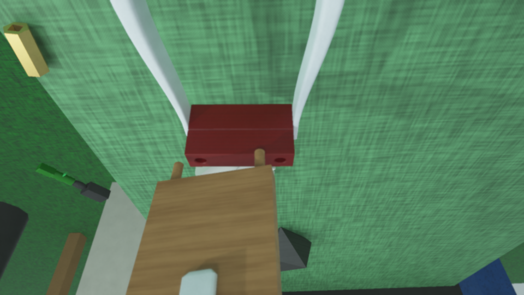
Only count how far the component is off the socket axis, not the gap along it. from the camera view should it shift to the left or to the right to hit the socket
to the right
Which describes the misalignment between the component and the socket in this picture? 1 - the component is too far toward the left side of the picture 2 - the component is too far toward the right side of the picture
1
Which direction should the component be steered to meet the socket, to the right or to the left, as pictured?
It should be steered to the right.
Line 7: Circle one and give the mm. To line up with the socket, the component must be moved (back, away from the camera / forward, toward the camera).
Back, away from the camera, 7.2 mm
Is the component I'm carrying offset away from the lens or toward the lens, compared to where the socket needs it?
It's offset toward the lens.
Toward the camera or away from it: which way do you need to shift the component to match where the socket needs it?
Away
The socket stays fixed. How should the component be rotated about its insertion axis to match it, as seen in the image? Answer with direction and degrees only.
clockwise 11 degrees
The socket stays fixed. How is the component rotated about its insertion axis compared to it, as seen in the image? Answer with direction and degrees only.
counterclockwise 11 degrees
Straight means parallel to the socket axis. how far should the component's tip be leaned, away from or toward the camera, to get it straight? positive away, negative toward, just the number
-16°
